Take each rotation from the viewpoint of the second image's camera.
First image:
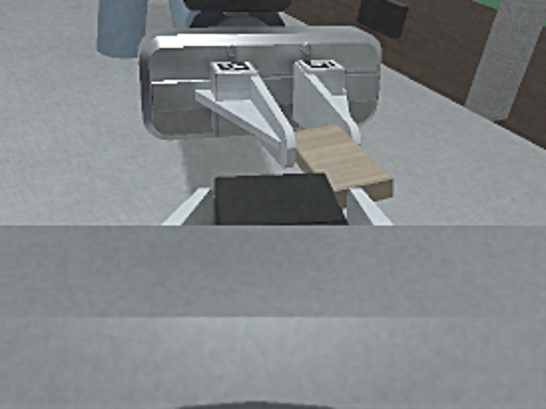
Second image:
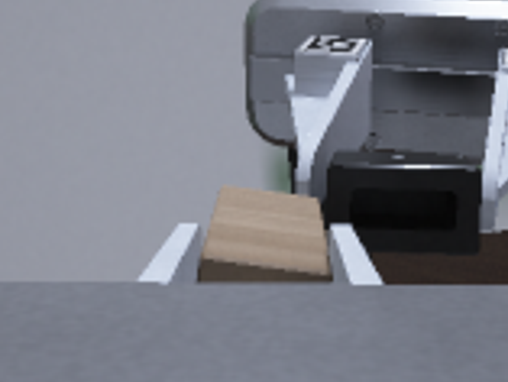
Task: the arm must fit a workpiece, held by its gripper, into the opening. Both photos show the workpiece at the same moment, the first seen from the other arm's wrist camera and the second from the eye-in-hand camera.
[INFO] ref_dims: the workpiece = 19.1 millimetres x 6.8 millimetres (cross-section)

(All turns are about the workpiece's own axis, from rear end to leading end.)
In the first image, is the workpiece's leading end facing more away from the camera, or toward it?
Toward
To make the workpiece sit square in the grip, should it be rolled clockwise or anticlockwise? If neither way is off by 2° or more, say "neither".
Anticlockwise
